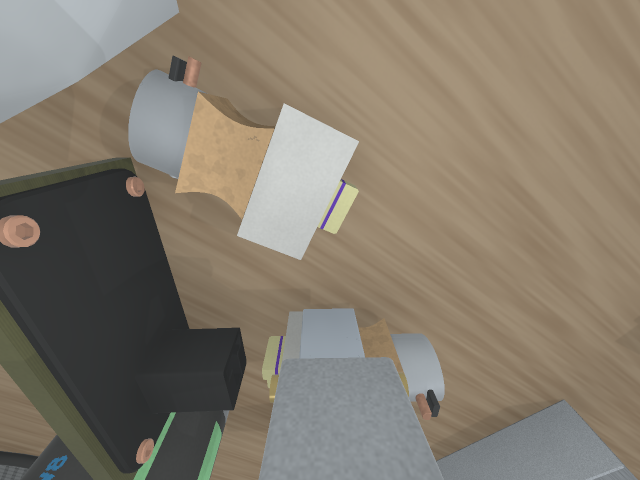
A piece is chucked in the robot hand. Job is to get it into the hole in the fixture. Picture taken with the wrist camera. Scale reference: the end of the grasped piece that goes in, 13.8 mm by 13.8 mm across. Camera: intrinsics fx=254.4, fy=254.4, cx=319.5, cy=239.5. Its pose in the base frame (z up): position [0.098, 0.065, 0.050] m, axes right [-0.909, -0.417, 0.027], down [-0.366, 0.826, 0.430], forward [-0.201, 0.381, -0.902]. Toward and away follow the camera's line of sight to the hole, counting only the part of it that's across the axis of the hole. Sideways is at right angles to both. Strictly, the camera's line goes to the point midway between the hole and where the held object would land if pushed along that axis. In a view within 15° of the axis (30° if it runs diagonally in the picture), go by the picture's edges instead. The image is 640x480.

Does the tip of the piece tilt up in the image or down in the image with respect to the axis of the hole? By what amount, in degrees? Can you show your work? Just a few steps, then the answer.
Tip at [267, 367]
50 mm back along its center line: [415, 364]
If it were straight, that would be at [415, 361]
The difference has a component of 3.1 px down in the image
At about 3.33 px/mm, that's 3.1 / 3.33 = 0.9 mm
Its tail end leans asin(0.9 / 50) = 1° that way, so its tip points up in the image
Answer: 1 deg up
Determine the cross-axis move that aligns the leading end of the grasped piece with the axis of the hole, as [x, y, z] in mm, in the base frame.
[0.7, -1.5, 0.8]
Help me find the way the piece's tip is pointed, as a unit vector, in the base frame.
[0.91, 0.42, -0.01]
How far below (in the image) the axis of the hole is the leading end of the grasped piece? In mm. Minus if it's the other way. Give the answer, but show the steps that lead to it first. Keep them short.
Tip at [267, 367], hole at [236, 366]
Gap along the axis ≈ 9.8 mm
Pushed straight in, it lands at [238, 368]
Its miss has a component of 1.4 px down in the image
Scale that way ≈ 3.37 px/mm
Offset = 1.4 / 3.37 = 0.4 mm
Answer: 0.4
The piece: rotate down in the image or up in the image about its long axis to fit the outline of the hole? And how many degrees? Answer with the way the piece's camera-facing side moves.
2 deg down
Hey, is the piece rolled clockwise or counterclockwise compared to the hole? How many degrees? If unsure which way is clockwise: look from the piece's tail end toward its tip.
2 deg clockwise
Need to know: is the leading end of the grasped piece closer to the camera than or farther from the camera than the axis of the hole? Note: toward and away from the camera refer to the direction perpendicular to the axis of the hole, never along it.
farther
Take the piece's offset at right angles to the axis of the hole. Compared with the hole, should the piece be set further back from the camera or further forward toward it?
Further forward
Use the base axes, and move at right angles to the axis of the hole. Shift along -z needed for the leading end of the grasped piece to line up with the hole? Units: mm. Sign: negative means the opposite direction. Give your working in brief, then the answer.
Move down in the image ≈ -0.4 mm, along [-0.27, 0.56, 0.78]
Move farther from the camera ≈ -1.8 mm, along [-0.34, 0.71, -0.62]
z: -0.4 × 0.78 + -1.8 × -0.62 = 0.8 mm
Answer: -0.8
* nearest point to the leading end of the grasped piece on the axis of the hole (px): [266, 365]
